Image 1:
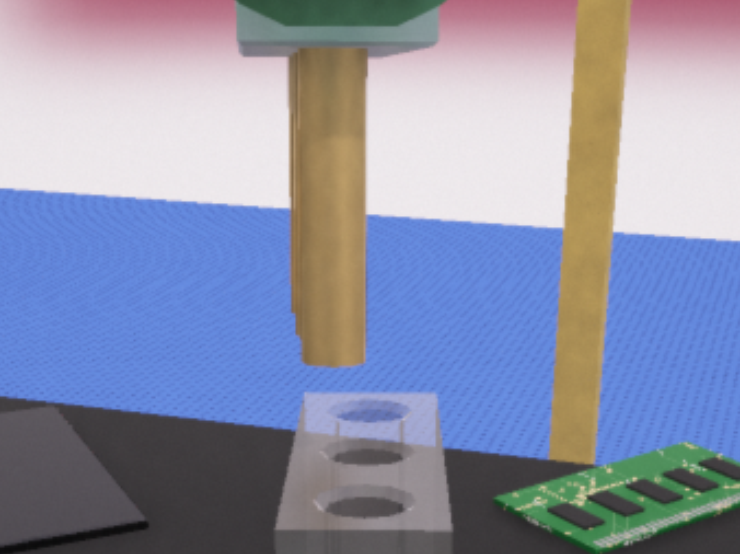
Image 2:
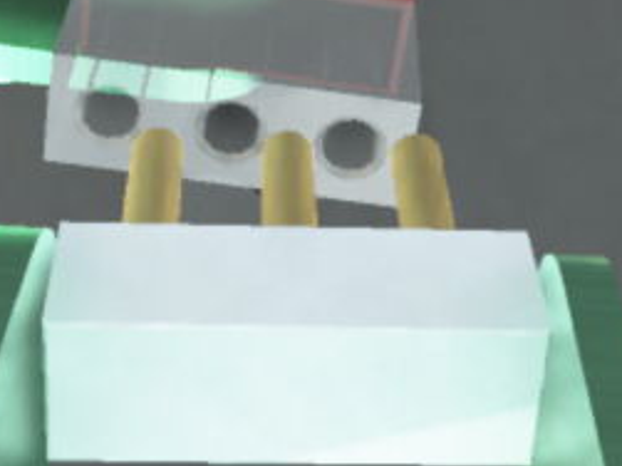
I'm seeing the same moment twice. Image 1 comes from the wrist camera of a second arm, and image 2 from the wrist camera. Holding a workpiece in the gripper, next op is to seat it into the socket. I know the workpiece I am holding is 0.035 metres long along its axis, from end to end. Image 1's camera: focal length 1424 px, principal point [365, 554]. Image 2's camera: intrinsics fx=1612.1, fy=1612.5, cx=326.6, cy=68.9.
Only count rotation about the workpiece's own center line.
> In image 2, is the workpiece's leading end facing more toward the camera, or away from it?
Away
